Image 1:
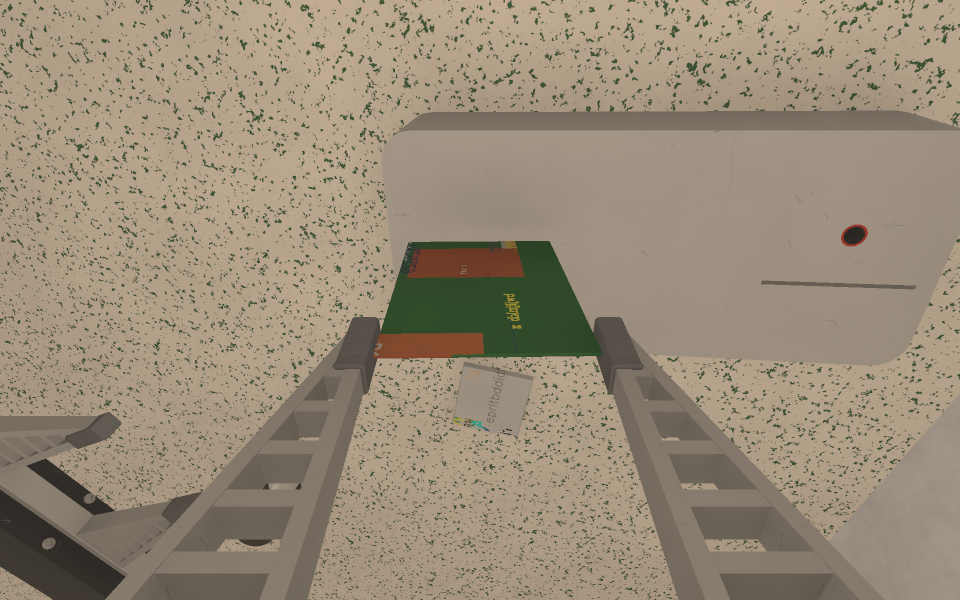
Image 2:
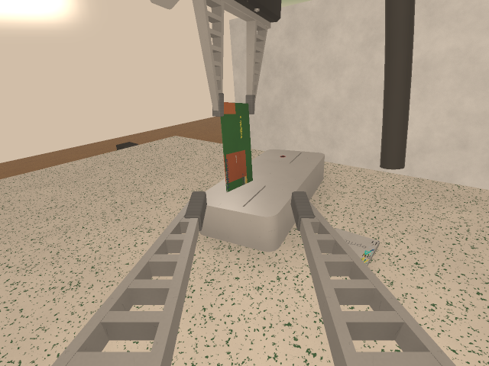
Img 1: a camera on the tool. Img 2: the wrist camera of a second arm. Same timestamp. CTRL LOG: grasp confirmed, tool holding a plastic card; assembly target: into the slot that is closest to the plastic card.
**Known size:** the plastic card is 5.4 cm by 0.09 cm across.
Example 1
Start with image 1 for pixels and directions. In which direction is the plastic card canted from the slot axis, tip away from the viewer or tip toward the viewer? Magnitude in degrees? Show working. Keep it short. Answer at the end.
Tip at (479, 242)
50 mm back along its center line: (483, 294)
If it were straight, that would be at (458, 306)
The difference has a component of 17.2 px toward the viewer
At about 2.89 px/mm, that's 17.2 / 2.89 = 6.0 mm
Its back end leans asin(6.0 / 50) = 7° that way, so its tip points away from the viewer
Final answer: Away, 7°
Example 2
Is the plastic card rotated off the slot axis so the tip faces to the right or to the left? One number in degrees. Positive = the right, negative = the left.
-7
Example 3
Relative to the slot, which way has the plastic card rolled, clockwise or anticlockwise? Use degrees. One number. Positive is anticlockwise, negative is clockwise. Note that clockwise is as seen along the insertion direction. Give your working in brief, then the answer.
Across its tip, its midline runs from (412, 242) to (545, 241)
Matched to the slot, that would run from (412, 244) to (545, 240)
So it's rolled about 1° clockwise
Final answer: -1
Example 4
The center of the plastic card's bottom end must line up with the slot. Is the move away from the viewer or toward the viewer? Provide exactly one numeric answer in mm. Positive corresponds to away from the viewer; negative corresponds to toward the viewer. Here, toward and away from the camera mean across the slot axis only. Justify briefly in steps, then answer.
Image 1: tip at (479, 242), slot at (483, 272)
Image 2: tip at (240, 186), slot at (255, 195)
Let g be the gap along the axis, d the offset away from image 1's camera, and s the offset to the right in image 1
s ≈ -5.1 mm
In image 1 it looks -10.9 mm out along the axis: 0.45 g + 0.89 d + 0.02 s = -10.9
In image 2 it looks 10.6 mm out along the axis: 0.9 g - 0.29 d + 0.31 s = 10.6
Solving: g = 8.3 mm, d = -16.3 mm
Final answer: +16.3
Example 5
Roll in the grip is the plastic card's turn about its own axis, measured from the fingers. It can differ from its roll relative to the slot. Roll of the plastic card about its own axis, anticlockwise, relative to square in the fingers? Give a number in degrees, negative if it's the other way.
0
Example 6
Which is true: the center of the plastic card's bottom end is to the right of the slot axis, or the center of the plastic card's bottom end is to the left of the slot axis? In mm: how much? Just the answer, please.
Left, 5.1 mm
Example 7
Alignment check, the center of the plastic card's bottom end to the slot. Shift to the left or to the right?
Right
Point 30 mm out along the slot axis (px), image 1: (473, 309)
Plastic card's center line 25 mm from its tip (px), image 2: (239, 163)
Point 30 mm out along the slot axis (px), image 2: (254, 168)
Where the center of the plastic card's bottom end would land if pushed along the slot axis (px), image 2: (241, 193)
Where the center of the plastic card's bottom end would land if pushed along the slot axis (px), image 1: (481, 234)
